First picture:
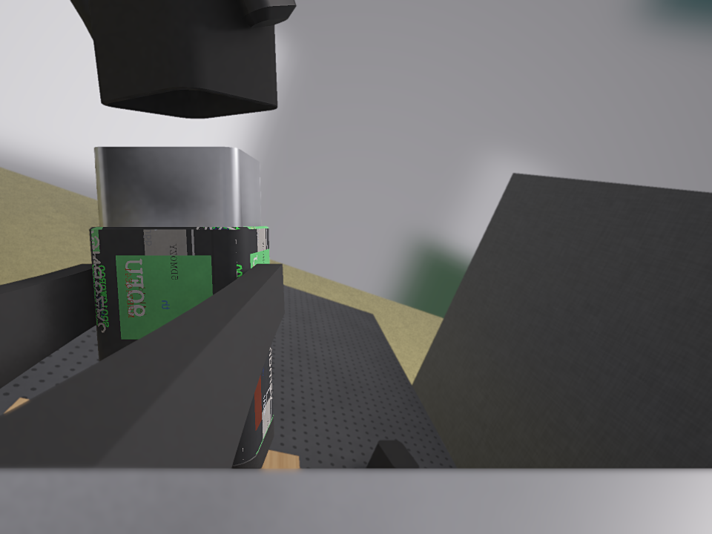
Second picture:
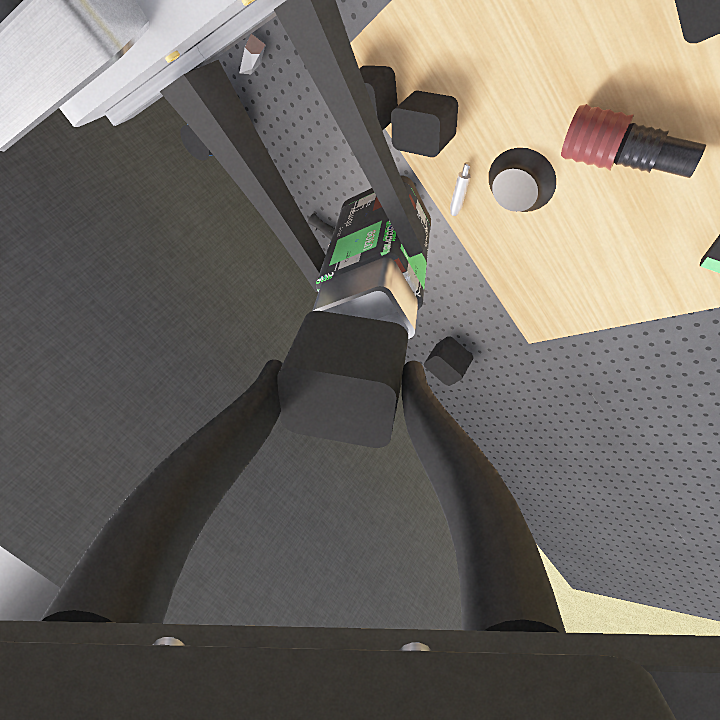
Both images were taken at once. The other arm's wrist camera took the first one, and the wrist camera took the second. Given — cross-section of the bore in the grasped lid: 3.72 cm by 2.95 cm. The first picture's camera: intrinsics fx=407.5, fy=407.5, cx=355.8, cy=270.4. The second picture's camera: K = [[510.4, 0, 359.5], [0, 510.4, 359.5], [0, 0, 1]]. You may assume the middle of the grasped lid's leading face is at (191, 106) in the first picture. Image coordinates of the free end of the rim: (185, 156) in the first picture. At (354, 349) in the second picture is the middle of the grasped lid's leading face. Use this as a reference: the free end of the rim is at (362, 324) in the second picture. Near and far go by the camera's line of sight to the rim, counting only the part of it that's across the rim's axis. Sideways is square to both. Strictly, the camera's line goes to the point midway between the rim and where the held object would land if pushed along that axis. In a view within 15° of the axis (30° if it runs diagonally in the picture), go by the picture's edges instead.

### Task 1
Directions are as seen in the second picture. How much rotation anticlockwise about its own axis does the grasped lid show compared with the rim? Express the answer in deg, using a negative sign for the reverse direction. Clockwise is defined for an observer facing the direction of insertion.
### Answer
-32
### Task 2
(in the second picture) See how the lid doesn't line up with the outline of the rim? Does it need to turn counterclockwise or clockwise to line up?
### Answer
counterclockwise
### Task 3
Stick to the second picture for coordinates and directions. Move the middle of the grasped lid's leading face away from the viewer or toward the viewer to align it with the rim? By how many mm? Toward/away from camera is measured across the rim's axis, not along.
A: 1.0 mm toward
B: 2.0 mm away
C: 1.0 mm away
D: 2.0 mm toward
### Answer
D
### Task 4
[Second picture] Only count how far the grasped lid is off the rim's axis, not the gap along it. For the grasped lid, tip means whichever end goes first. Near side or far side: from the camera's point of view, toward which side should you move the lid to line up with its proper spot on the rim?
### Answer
Near side
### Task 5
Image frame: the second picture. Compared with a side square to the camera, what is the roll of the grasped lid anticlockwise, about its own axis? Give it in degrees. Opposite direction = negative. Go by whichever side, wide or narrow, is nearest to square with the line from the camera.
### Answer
11
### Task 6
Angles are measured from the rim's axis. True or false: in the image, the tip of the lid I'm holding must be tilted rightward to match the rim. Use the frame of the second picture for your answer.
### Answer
False
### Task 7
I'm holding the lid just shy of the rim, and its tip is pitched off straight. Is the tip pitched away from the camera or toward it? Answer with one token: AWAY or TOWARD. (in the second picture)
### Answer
AWAY
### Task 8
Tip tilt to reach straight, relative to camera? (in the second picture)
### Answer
4° toward the camera.
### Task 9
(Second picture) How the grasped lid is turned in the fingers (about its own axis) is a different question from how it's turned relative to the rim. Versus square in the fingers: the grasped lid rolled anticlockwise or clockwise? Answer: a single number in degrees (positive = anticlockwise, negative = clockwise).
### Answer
-4
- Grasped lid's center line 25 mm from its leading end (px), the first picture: (183, 5)
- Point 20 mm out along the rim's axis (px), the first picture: (181, 80)
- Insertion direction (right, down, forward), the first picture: [0.00, 0.99, 0.11]
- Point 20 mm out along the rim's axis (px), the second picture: (355, 358)
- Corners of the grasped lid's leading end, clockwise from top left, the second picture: (303, 307), (410, 324), (401, 388), (305, 372)
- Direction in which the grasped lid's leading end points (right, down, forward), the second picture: [0.19, -0.64, 0.75]
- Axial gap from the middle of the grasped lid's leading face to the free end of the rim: 13.4 mm
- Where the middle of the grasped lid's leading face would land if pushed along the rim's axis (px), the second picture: (359, 327)
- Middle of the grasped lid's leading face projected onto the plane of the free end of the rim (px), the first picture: (194, 156)
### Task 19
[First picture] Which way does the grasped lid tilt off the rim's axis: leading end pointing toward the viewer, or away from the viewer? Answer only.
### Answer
Away
